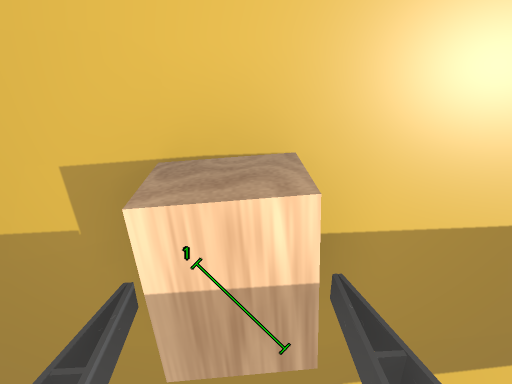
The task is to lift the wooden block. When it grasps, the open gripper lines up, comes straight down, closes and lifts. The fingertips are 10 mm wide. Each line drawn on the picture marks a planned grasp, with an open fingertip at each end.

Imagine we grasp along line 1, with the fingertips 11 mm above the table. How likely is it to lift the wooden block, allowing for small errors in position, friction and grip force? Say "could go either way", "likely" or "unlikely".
unlikely
